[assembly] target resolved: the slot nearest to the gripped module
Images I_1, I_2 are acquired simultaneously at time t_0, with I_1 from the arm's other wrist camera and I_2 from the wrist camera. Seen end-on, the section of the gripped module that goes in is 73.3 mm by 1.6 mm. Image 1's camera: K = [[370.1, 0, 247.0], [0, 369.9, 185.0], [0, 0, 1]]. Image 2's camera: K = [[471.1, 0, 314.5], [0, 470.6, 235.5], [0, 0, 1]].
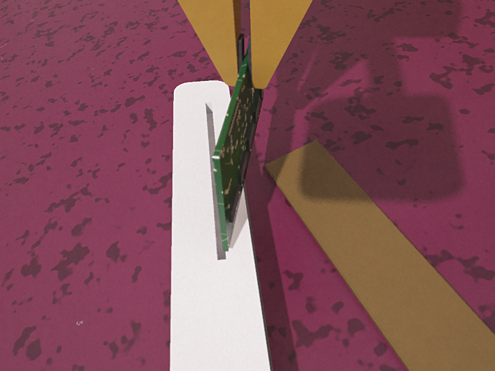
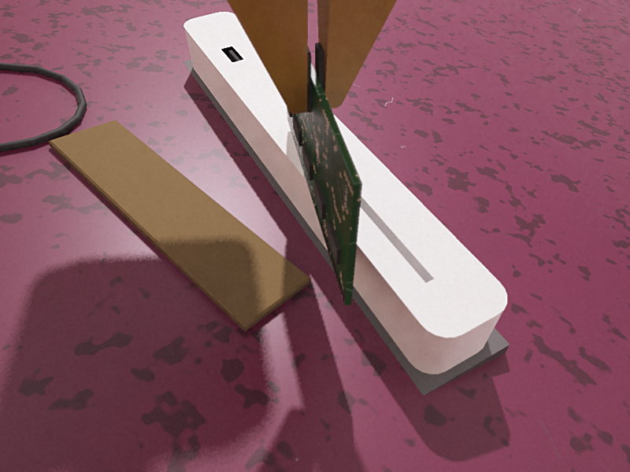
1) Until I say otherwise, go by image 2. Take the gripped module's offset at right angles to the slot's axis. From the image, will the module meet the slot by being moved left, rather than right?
No
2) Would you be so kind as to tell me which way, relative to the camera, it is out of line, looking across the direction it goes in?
Toward the camera
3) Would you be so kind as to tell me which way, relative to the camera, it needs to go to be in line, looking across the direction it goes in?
Away from the camera
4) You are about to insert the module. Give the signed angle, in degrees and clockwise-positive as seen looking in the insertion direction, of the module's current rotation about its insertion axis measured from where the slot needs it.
+16°
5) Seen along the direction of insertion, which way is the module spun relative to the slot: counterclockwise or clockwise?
It's spun clockwise.
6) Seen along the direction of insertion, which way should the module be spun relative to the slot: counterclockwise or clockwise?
It should be spun counterclockwise.
